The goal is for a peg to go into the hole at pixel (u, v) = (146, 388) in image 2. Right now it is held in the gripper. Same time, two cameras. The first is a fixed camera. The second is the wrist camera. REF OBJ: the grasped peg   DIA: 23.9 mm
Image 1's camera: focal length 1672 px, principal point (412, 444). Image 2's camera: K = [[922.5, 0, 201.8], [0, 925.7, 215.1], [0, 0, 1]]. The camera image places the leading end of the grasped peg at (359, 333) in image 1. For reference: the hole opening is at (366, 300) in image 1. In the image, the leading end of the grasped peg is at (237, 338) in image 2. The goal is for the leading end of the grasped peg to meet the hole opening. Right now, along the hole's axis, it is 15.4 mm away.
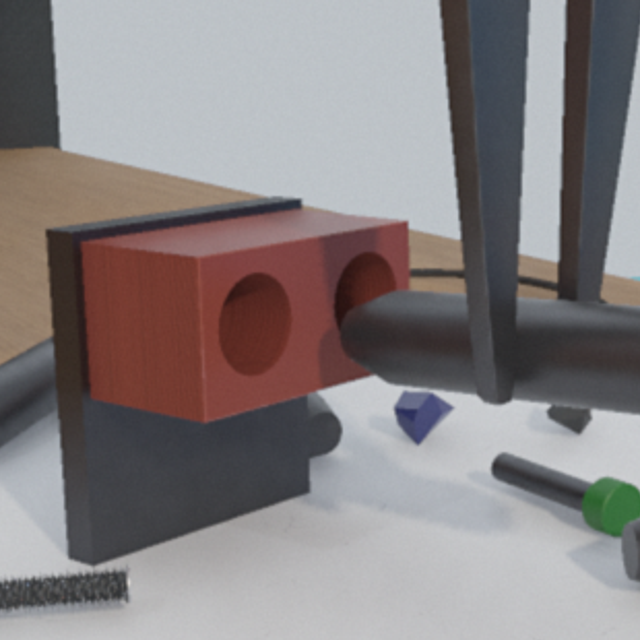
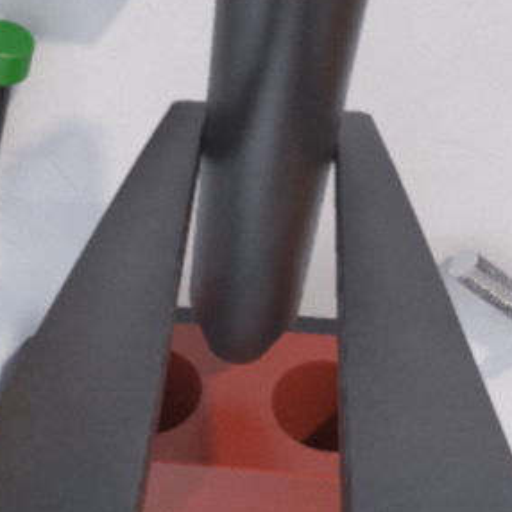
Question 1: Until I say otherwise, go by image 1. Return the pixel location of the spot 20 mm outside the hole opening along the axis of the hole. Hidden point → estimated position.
(424, 308)

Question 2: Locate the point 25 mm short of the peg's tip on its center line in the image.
(432, 340)

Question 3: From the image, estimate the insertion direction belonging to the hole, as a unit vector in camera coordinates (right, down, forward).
[-0.78, -0.16, 0.61]

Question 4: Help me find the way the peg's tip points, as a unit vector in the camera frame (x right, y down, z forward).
[-0.73, -0.11, 0.67]

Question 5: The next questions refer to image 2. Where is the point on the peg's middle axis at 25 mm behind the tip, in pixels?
(249, 263)

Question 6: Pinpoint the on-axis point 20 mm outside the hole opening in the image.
(143, 331)

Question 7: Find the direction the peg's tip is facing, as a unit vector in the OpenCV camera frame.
[-0.07, 0.71, 0.70]

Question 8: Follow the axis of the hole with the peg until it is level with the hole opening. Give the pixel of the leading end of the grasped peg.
(235, 382)

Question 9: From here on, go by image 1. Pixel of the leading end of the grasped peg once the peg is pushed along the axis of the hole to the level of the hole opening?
(314, 327)

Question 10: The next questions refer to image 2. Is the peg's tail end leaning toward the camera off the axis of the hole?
yes

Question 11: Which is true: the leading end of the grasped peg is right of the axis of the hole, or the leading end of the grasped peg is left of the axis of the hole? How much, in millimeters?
20.9 mm right

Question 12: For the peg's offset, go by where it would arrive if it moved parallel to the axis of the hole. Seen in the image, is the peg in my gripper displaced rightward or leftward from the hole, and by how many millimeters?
Rightward, 20.9 mm

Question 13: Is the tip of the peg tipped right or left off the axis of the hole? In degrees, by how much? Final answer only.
3 degrees left

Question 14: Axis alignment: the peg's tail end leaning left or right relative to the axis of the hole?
right

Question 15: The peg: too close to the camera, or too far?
Too far

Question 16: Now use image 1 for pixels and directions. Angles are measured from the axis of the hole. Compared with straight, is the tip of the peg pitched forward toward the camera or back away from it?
The tip is pitched back away from the camera.
